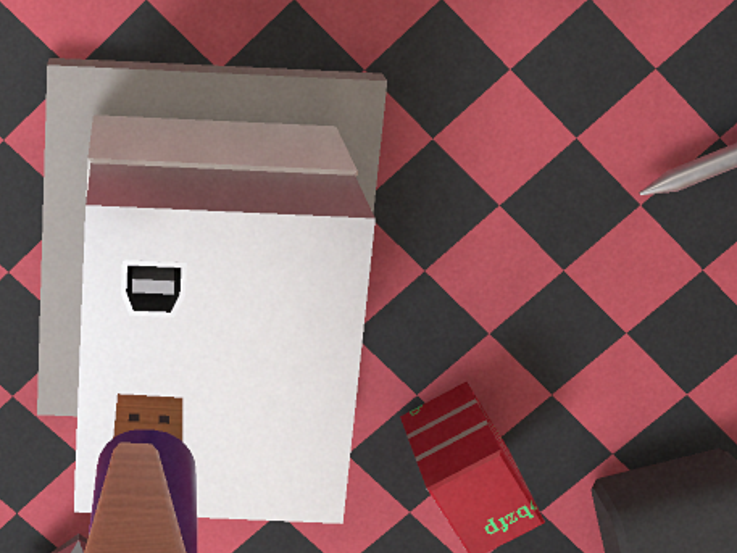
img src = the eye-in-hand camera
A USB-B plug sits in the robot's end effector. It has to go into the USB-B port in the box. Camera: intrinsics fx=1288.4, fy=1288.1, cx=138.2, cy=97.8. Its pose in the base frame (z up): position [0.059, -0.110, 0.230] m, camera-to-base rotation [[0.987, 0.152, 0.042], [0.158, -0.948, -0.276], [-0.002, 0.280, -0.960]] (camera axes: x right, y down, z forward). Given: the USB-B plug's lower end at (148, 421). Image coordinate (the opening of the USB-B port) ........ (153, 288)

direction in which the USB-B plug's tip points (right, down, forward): [0.03, -0.28, 0.96]
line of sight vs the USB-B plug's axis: 30.2°

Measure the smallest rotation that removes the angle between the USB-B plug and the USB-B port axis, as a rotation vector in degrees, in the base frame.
[0, 2, 0]

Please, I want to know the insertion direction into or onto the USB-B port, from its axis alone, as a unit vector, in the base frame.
[0.00, 0.00, -1.00]

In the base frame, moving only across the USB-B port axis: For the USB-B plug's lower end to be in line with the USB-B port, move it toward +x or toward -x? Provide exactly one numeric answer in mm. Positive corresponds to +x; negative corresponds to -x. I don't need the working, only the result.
+0.9

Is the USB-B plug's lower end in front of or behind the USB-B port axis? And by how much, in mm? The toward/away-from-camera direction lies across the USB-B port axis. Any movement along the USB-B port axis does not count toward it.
0.0 mm

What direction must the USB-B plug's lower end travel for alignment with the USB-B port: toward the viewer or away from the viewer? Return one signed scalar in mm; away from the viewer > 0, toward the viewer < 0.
0.0
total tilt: 1.7°
